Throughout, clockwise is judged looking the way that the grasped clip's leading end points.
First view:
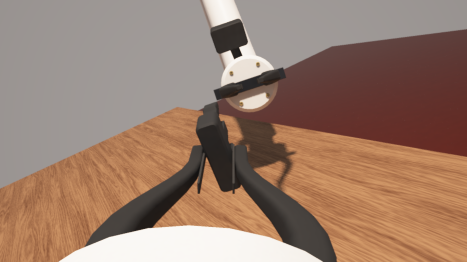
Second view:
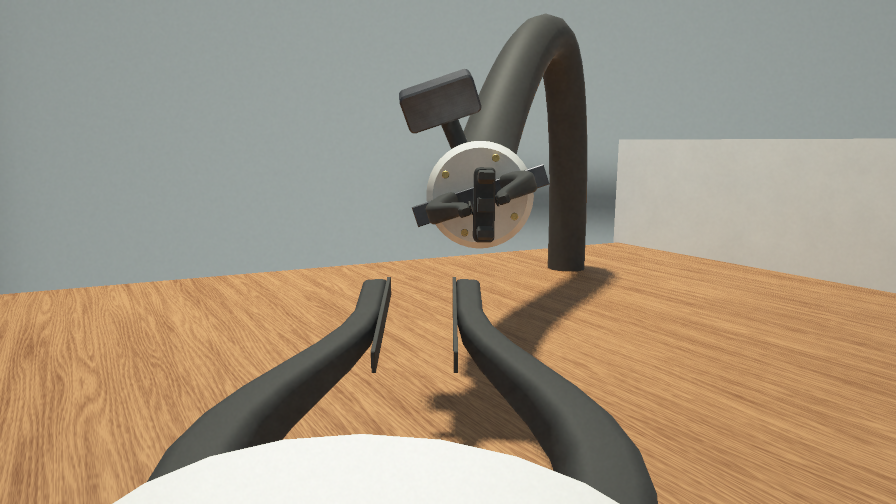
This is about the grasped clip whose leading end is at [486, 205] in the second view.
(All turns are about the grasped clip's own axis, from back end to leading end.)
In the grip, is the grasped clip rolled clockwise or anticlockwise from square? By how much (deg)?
anticlockwise, 19 deg
